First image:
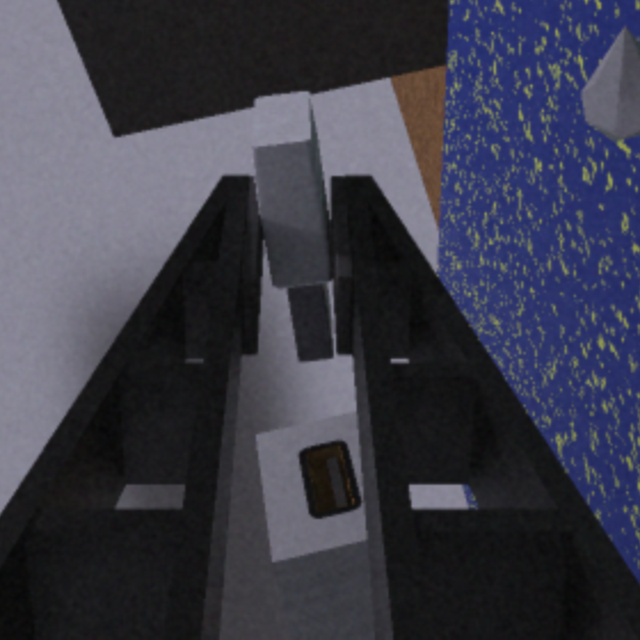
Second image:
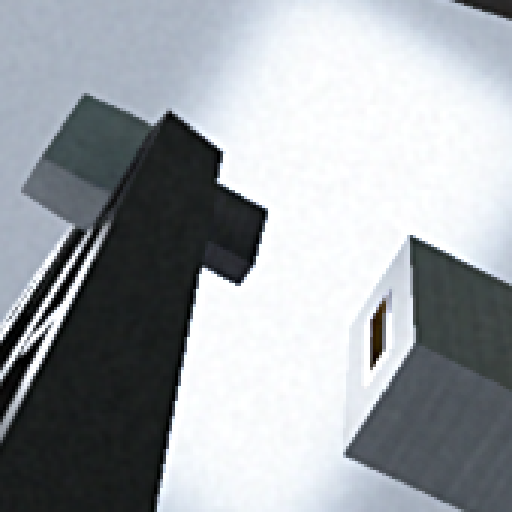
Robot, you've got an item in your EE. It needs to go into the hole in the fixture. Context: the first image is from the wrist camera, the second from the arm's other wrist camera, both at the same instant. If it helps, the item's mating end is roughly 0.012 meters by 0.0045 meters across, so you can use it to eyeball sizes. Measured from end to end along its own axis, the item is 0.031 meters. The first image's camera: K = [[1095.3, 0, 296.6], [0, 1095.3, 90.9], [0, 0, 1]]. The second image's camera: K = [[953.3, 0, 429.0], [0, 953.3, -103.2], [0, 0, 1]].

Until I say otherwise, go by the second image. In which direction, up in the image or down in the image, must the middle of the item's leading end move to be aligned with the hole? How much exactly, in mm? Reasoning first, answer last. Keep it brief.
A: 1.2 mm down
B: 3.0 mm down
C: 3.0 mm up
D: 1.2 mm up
Tip at (255, 247), hole at (378, 334)
Gap along the axis ≈ 20.6 mm
Pushed straight in, it lands at (386, 312)
Its miss has a component of 23.7 px up in the image
Scale that way ≈ 7.84 px/mm
Offset = 23.7 / 7.84 = 3.0 mm
=> B
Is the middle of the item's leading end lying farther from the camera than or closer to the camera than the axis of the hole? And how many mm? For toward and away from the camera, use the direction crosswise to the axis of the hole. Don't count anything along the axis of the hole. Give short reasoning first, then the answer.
The second image: tip at (255, 247), hole at (378, 334)
The first image: tip at (315, 334), hole at (329, 477)
Let g be the gap along the axis, d the offset away from the second image's camera, and s the offset downward in the second image
s ≈ -3.0 mm
In the second image it looks 19.9 mm out along the axis: 0.96 g + 0.28 d = 19.9
In the first image it looks 2.3 mm across the axis (right is positive): -0.52 d - 0.86 s = 2.3
Solving: g = 20.6 mm, d = 0.5 mm
=> farther, 0.5 mm
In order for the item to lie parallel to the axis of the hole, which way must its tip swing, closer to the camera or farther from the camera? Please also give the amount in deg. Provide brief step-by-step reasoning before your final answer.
If it were straight, the item would be seen about 82° from end-on
It's seen about 79° from end-on
Its back end leans 82 - 79 = 3° closer to the camera, so its tip points farther from the camera
=> closer, 3°
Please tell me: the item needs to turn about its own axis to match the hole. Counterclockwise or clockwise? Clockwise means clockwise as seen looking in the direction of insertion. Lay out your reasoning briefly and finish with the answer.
Across its tip, its midline runs from (247, 258) to (264, 235)
Matched to the hole, that would run from (247, 260) to (264, 234)
So it's rolled about 7° clockwise
=> counterclockwise
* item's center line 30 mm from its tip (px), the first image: (282, 122)
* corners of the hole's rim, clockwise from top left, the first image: (305, 452), (339, 444), (354, 504), (317, 513)
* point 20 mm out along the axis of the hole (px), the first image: (301, 351)
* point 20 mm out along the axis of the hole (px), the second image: (249, 271)
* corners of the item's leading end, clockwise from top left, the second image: (270, 208), (256, 264), (239, 289), (255, 231)
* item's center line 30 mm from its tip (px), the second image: (57, 142)
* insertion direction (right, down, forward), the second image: [0.86, 0.49, 0.14]
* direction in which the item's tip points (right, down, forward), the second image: [0.84, 0.52, 0.16]
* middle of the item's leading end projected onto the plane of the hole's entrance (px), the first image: (343, 463)
